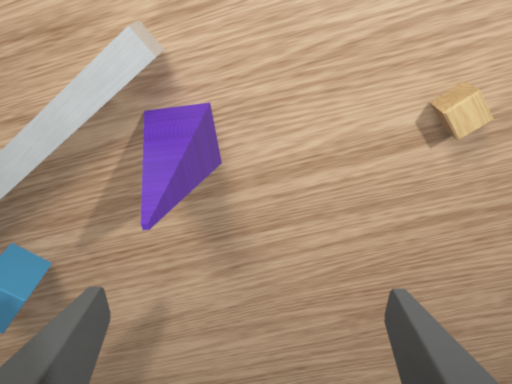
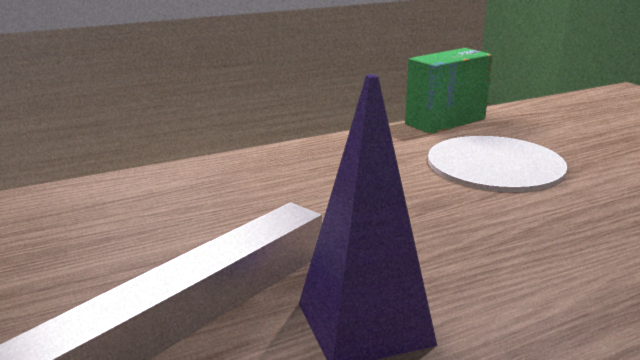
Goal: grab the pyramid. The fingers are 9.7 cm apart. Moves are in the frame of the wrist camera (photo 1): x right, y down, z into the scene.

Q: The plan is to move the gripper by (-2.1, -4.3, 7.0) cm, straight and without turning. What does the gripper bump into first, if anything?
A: Nothing

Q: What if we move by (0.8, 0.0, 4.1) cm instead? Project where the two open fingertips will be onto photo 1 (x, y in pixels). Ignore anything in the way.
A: (159, 275) and (373, 277)

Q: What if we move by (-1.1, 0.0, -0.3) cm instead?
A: (72, 303) and (357, 306)

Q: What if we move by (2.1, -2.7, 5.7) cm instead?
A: (193, 214) and (390, 215)

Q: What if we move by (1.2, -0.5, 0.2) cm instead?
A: (144, 287) and (420, 289)

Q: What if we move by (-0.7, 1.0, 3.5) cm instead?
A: (122, 302) and (344, 304)

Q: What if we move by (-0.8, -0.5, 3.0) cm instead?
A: (114, 270) and (343, 271)

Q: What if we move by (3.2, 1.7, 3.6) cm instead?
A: (211, 316) and (431, 317)

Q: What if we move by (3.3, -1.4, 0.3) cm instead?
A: (204, 259) and (477, 261)
